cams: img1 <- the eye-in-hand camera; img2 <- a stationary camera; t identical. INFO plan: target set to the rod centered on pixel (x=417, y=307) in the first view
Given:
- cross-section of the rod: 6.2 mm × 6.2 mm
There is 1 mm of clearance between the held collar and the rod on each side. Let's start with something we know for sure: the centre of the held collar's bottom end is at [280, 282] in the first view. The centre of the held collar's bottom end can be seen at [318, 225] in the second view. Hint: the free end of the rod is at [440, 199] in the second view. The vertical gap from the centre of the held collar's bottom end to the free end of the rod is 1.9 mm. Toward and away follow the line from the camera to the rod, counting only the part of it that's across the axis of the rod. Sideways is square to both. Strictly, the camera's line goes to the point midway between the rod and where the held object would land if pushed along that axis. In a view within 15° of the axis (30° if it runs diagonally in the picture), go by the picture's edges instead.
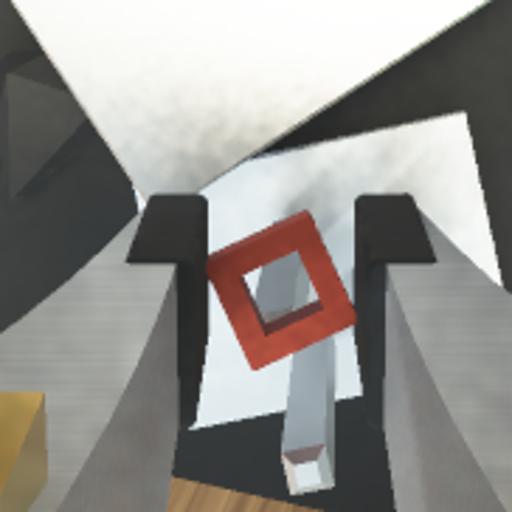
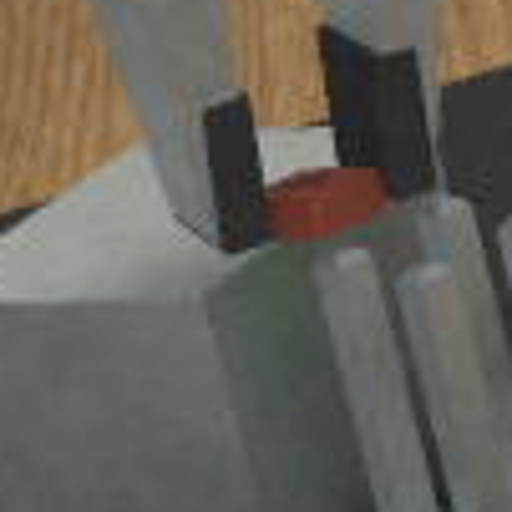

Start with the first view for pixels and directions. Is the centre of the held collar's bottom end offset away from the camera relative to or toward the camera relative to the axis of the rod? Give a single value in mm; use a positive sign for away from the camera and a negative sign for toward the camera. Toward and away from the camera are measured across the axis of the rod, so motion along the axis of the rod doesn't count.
-4.3
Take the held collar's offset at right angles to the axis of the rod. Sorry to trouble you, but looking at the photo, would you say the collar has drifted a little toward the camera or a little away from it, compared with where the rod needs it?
toward
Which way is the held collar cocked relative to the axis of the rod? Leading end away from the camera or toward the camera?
away
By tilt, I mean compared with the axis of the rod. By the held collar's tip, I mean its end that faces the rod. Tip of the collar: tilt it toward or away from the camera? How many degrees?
Toward, 5°
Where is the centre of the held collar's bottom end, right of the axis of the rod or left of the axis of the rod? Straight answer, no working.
left
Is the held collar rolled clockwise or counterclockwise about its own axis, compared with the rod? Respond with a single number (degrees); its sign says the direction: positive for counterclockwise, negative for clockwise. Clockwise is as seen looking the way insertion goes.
12
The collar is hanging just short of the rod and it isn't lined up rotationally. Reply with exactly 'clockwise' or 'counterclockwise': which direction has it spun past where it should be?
counterclockwise
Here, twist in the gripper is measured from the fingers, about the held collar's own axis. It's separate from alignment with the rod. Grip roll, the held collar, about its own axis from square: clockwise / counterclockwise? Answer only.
counterclockwise
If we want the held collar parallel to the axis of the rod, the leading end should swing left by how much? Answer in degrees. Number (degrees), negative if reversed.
-4
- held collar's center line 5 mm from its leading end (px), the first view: [281, 290]
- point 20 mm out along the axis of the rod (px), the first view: [429, 360]
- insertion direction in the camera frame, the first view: [0.05, -0.07, 1.00]
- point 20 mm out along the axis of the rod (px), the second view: [410, 80]
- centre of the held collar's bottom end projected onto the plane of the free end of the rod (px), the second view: [321, 236]
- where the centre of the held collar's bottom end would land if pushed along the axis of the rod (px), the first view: [281, 278]
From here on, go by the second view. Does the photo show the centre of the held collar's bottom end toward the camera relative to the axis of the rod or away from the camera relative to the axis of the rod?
toward
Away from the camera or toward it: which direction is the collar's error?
Toward the camera.
